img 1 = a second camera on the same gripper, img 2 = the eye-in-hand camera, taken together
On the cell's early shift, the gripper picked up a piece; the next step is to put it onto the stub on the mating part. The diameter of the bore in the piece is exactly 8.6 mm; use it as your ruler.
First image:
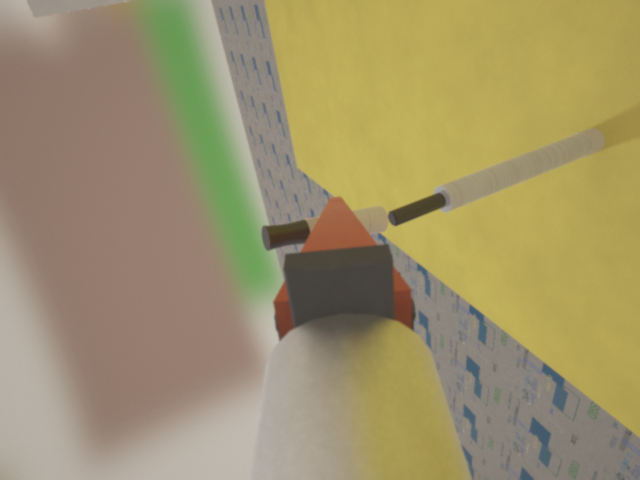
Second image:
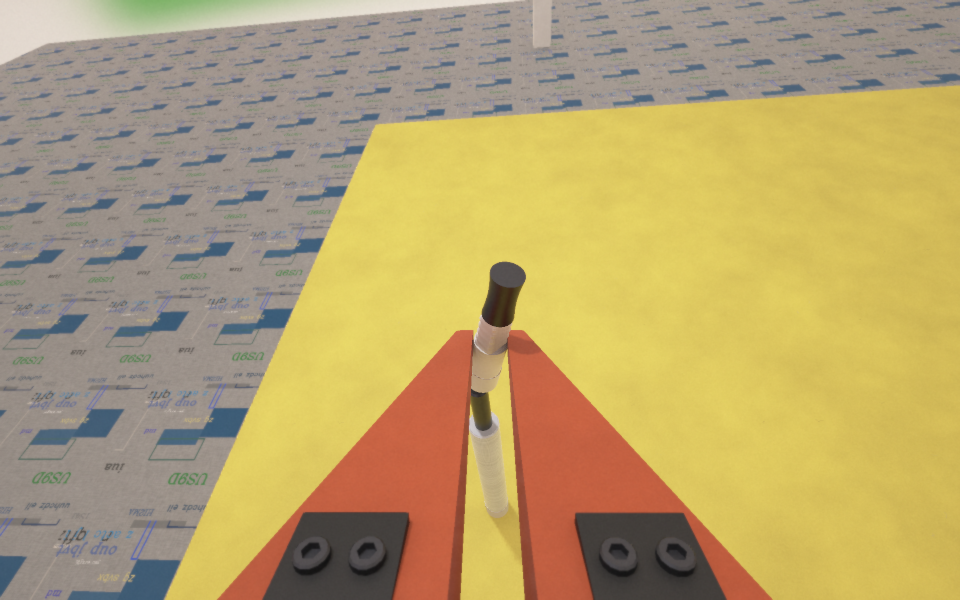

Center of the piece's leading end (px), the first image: (381, 218)
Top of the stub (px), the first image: (391, 219)
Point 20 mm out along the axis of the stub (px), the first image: (354, 233)
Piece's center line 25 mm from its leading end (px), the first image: (333, 226)
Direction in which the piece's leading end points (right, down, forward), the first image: [0.90, -0.16, 0.40]
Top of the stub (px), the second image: (477, 387)
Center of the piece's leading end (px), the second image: (481, 378)
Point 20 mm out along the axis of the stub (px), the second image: (472, 357)
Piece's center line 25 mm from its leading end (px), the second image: (491, 339)
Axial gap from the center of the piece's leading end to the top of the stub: 5.3 mm
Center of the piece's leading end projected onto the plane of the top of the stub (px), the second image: (482, 386)
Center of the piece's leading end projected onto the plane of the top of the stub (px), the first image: (390, 215)
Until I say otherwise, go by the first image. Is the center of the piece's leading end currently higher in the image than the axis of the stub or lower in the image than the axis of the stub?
Higher
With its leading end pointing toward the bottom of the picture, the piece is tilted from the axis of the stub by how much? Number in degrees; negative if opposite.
+10
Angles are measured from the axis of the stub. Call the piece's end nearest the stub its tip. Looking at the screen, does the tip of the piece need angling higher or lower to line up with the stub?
Higher
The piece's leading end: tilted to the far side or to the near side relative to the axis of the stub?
Far side
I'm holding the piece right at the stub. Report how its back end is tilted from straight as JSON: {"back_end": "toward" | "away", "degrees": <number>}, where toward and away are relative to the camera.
{"back_end": "toward", "degrees": 8}
